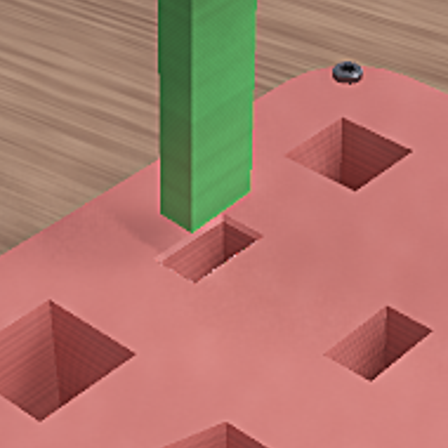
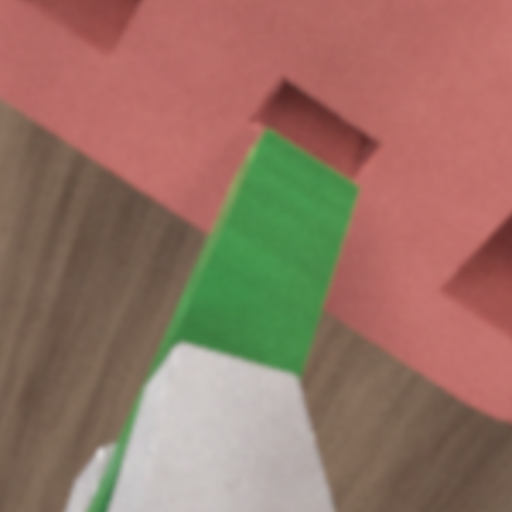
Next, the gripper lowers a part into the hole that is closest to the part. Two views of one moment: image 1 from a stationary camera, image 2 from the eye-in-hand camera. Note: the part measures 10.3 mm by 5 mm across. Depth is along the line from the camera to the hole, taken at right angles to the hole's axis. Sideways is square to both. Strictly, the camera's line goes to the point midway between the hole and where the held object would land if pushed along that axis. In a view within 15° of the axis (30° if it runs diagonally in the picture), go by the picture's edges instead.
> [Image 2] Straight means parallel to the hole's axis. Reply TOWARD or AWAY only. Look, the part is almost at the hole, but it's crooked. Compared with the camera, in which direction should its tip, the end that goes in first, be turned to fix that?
TOWARD
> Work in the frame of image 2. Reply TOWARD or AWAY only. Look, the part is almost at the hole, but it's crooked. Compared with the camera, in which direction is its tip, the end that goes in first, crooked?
AWAY
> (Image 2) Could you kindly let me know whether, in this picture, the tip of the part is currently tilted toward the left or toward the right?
The tip is tilted toward the left.
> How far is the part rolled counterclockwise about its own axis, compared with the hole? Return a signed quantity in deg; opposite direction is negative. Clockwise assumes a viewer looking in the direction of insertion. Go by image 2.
1
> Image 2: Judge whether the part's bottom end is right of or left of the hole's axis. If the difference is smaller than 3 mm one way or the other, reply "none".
none
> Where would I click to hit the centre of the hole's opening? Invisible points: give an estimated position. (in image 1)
(209, 247)
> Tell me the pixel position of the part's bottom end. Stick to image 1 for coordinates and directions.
(206, 202)
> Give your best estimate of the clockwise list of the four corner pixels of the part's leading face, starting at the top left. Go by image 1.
(160, 214), (219, 172), (251, 191), (192, 233)
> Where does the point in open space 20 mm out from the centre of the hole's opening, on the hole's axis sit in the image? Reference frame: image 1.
(204, 108)
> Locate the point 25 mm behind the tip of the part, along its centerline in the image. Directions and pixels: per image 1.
(207, 29)
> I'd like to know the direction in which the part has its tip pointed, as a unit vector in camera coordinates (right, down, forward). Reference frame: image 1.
[-0.04, 0.78, 0.63]
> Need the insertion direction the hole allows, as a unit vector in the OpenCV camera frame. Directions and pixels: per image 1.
[0.00, 0.83, 0.56]
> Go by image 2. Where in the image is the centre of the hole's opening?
(316, 136)
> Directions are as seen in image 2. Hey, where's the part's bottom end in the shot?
(299, 176)
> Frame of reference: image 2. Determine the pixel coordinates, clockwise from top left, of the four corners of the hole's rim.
(283, 82), (379, 148), (348, 187), (254, 124)
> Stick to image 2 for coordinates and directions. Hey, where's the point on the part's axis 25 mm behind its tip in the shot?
(238, 339)
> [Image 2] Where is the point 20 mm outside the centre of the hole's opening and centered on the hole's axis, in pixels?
(256, 259)
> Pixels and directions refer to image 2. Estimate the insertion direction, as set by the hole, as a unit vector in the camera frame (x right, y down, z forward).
[0.29, -0.69, 0.67]
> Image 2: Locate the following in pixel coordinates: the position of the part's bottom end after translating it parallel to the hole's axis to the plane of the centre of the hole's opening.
(319, 137)
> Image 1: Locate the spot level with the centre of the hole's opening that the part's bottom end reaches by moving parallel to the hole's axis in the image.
(207, 248)
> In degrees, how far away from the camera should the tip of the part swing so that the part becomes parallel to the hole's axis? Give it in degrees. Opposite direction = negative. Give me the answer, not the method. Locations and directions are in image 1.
-5
